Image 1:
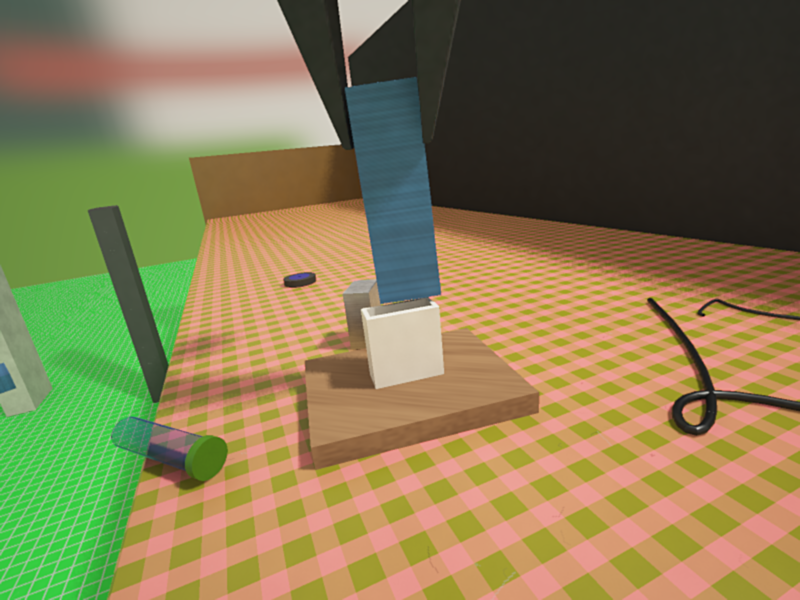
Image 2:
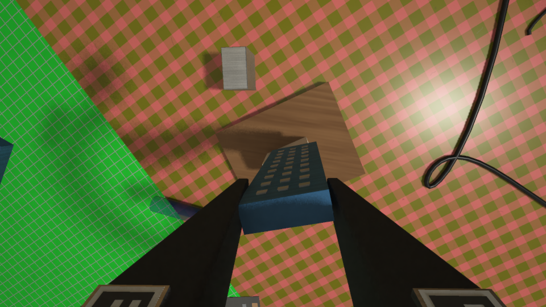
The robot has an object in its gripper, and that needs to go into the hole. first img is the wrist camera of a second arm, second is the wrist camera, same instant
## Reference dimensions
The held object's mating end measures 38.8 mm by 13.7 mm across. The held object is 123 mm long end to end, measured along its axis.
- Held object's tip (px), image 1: [410, 296]
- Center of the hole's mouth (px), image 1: [399, 307]
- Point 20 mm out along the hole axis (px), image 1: [395, 276]
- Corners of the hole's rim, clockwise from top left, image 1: [365, 309], [426, 298], [433, 305], [370, 317]
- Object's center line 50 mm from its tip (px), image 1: [399, 218]
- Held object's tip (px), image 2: [295, 153]
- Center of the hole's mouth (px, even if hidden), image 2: [289, 164]
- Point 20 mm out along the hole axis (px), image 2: [288, 171]
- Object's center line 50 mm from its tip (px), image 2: [293, 167]
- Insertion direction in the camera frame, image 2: [0.07, -0.22, 0.97]
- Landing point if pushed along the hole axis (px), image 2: [295, 152]
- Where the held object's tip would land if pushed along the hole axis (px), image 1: [410, 300]
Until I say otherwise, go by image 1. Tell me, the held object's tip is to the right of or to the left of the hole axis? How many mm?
Right, 8 mm
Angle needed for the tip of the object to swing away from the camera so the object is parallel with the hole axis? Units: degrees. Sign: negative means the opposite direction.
1
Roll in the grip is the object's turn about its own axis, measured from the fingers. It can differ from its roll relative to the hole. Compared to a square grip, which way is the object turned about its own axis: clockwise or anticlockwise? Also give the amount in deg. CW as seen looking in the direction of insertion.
Anticlockwise, 12°
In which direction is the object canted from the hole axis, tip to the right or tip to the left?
Right
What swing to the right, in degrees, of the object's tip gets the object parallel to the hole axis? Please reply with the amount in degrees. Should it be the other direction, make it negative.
-2
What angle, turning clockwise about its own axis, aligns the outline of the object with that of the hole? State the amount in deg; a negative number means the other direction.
-12
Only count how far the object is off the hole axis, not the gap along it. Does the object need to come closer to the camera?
Yes.
